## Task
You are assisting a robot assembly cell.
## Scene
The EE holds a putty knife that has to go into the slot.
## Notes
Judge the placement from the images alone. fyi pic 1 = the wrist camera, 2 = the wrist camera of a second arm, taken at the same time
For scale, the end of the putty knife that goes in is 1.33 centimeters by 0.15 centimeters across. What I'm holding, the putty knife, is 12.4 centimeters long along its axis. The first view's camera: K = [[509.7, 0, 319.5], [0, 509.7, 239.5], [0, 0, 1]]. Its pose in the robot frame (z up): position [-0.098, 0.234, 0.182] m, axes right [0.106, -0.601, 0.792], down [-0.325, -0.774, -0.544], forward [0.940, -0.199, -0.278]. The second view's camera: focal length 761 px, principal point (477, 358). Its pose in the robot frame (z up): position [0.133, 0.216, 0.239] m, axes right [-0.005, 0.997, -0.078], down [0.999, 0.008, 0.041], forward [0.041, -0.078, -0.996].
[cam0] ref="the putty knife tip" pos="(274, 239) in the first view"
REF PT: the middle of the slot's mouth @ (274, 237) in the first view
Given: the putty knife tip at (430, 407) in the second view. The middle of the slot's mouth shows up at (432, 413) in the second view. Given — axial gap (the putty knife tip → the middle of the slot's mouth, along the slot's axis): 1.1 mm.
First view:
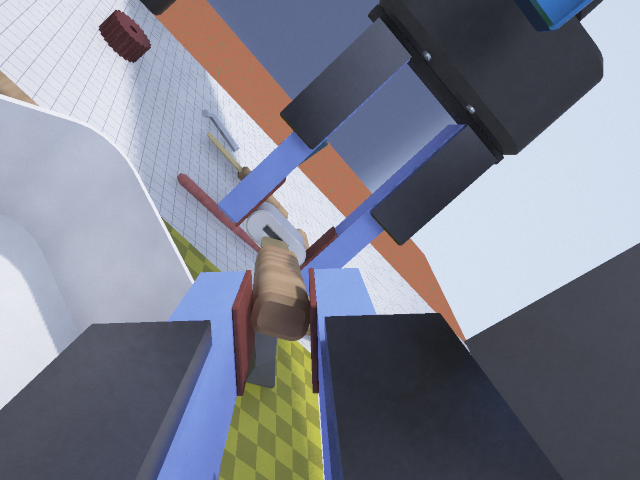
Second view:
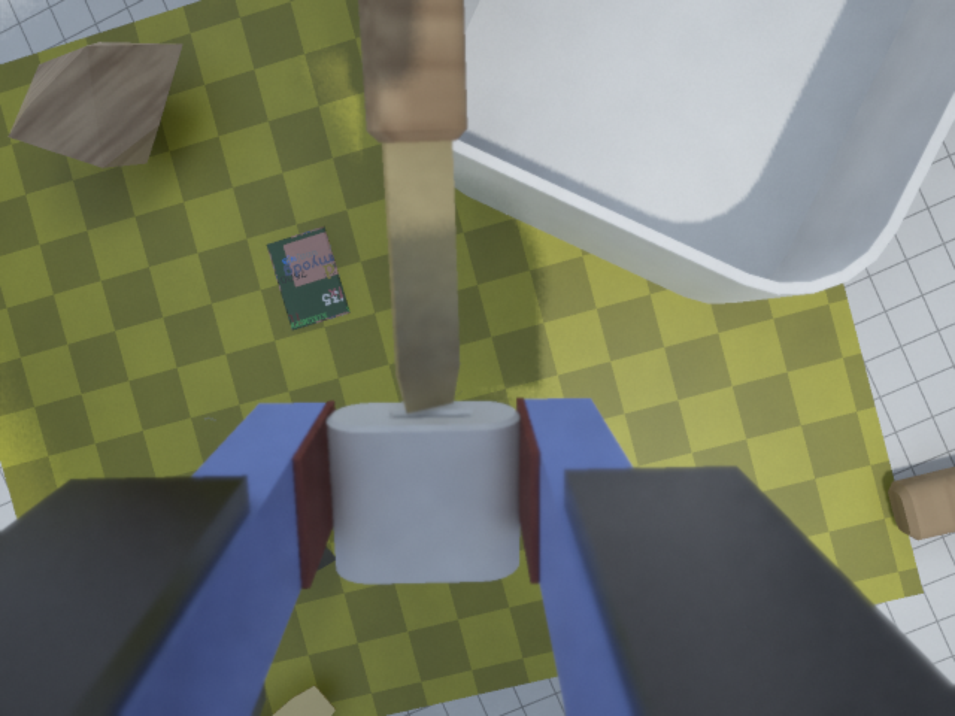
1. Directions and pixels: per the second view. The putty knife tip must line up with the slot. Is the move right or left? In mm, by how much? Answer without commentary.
0 mm

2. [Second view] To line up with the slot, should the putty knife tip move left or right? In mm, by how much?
0 mm

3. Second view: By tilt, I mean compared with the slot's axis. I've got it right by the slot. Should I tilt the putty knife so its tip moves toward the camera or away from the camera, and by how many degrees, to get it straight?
Tip toward the camera, 3°

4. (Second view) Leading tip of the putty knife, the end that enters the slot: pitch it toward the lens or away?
Toward the lens

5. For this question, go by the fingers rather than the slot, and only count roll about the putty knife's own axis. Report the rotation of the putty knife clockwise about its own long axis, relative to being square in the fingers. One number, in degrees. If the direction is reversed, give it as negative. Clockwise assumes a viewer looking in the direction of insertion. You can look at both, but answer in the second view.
19

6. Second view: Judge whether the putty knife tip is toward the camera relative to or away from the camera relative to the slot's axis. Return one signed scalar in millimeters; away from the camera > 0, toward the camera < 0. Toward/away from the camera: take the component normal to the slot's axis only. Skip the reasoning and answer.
1

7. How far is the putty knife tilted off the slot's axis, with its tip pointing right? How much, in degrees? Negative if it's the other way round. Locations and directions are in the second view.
1

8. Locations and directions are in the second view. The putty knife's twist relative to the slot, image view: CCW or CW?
CCW

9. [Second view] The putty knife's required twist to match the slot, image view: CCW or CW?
CW
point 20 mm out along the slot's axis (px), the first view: (273, 246)
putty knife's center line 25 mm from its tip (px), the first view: (275, 249)
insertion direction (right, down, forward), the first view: [-0.06, -0.20, 0.98]
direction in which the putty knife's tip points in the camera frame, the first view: [-0.10, -0.18, 0.98]
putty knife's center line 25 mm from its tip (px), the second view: (424, 283)
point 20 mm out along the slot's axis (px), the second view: (429, 314)
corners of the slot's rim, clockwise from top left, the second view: (394, 411), (470, 410), (470, 415), (392, 417)
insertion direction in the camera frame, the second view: [0.01, 0.97, 0.25]
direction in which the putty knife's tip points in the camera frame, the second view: [0.02, 0.96, 0.29]
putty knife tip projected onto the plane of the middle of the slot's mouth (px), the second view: (430, 412)
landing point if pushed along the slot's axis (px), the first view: (274, 239)
